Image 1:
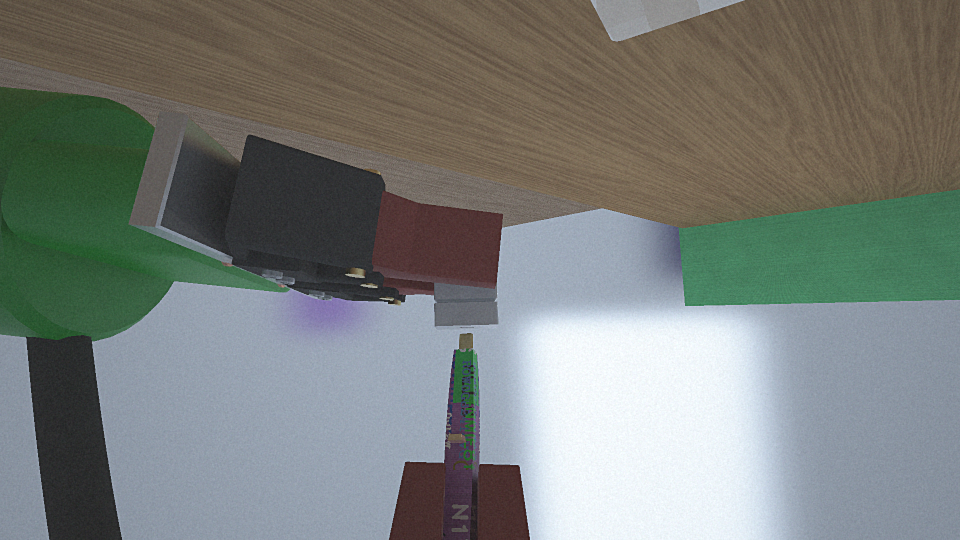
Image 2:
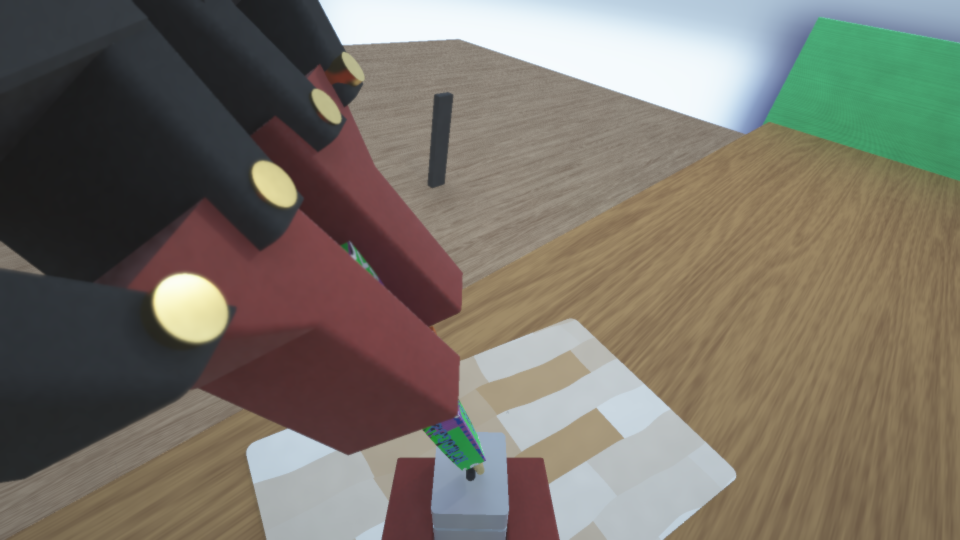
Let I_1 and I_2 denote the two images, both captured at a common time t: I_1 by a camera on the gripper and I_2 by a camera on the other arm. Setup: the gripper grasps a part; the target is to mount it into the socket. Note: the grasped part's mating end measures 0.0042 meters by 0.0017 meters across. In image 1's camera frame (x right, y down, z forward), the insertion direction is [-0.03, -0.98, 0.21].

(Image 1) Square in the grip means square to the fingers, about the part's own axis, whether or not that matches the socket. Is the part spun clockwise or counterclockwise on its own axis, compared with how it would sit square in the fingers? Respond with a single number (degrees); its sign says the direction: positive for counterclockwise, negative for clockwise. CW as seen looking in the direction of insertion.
17

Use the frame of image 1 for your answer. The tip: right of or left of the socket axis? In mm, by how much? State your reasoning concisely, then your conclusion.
Tip at x=466, y=334, socket at x=466, y=327
Gap along the axis ≈ 1.9 mm
Pushed straight in, it lands at x=466, y=327
Its miss has a component of 0.2 px left
Scale that way ≈ 3.43 px/mm
Offset = 0.2 / 3.43 = 0.1 mm
Answer: Left, 0.1 mm

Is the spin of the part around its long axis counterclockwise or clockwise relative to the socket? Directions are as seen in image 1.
Counterclockwise

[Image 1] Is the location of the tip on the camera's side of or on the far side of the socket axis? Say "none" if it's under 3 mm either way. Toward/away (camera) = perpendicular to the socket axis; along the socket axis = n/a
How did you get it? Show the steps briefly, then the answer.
Image 1: tip at x=466, y=334, socket at x=466, y=327
Image 2: tip at x=479, y=465, socket at x=470, y=470
Let g be the gap along the axis, d the offset away from image 1's camera, and s the offset to the right in image 1
s ≈ -0.1 mm
In image 1 it looks 2.1 mm out along the axis: 1.0 g + 0.07 d = 2.1
In image 2 it looks 1.8 mm across the axis (right is positive): 1.0 d = 1.8
Solving: g = 2.0 mm, d = 1.8 mm
Answer: none

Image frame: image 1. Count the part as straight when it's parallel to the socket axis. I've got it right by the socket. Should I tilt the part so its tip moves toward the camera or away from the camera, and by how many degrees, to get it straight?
Tip toward the camera, 19°

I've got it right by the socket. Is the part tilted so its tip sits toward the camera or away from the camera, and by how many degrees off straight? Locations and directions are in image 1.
Tip away from the camera, 19°
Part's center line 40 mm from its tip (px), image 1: x=461, y=486
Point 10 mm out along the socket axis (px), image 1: x=467, y=362
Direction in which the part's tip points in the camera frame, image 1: [0.02, -0.85, 0.52]
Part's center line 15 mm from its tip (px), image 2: x=453, y=429
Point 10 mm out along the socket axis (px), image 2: x=470, y=443
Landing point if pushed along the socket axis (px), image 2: x=479, y=470
